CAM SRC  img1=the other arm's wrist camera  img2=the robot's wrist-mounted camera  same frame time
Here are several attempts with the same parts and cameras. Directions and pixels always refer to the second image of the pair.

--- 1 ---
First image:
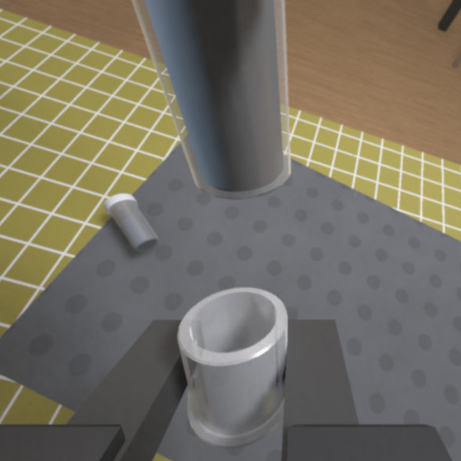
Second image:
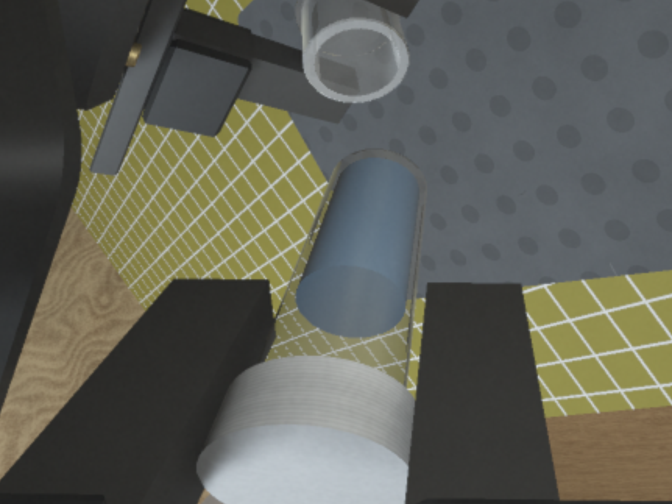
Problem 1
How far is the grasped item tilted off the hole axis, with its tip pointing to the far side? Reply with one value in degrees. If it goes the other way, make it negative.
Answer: 13
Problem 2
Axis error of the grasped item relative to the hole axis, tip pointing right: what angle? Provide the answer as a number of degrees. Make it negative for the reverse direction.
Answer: 15
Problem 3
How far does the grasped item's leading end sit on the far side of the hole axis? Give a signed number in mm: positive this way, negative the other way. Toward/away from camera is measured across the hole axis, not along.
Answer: 5
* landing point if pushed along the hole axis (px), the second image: (361, 80)

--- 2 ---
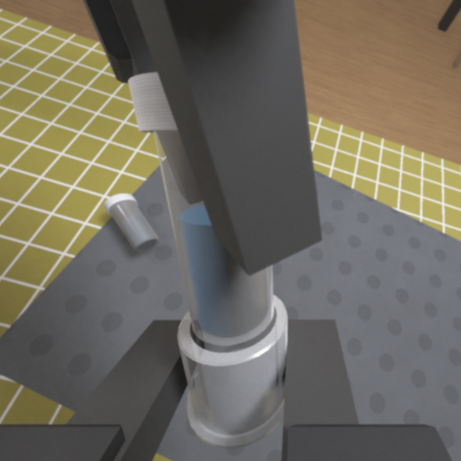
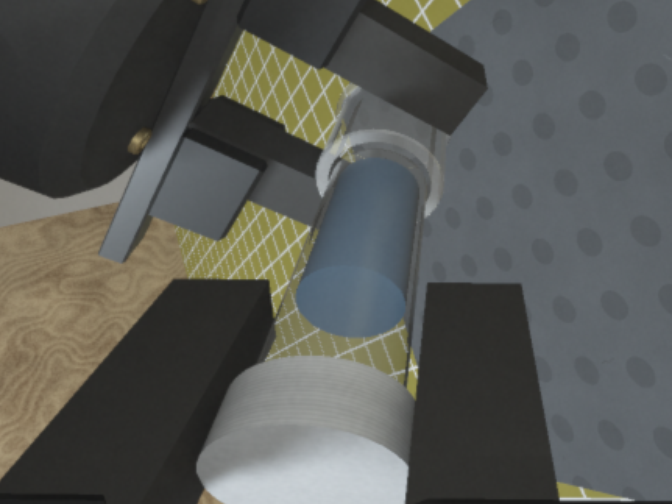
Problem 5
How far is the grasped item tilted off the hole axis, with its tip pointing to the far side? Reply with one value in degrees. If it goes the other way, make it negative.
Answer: 0
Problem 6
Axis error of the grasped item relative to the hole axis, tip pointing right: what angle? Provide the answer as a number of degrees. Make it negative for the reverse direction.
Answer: 0
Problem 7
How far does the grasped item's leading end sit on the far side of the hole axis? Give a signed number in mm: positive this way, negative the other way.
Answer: 0
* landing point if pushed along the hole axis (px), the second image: (380, 184)

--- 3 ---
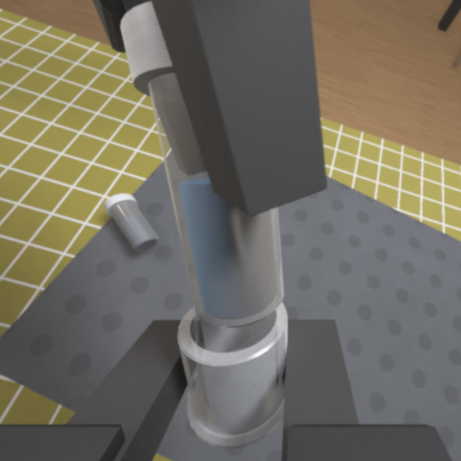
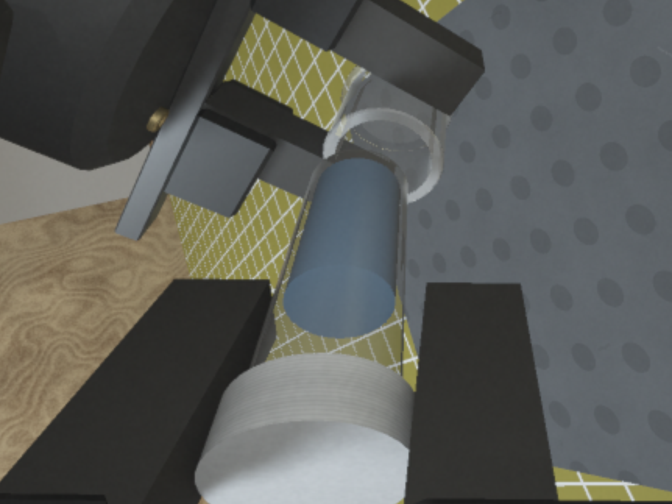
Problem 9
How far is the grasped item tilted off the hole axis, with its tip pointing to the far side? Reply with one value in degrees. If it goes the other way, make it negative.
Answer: 2
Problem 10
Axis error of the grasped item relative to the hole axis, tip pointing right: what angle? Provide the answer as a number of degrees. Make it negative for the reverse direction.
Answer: -5
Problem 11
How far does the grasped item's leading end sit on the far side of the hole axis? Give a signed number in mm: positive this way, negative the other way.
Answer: 2
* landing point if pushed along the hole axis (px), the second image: (366, 164)

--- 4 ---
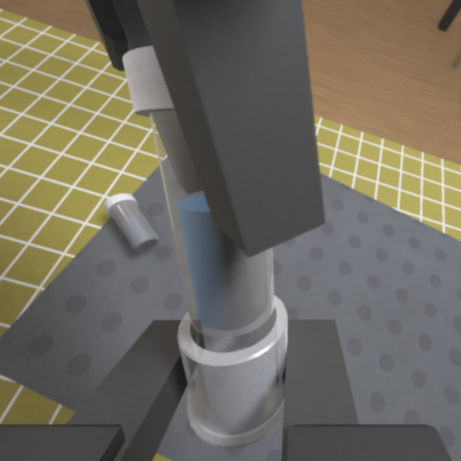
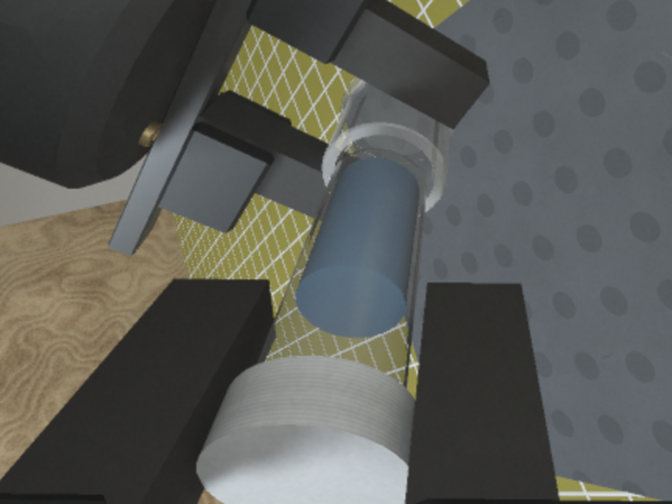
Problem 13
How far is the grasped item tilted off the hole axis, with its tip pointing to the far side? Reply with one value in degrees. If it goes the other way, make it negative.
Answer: 0
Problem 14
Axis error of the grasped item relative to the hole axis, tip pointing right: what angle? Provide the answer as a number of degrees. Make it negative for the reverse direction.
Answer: 0
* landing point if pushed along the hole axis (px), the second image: (381, 176)
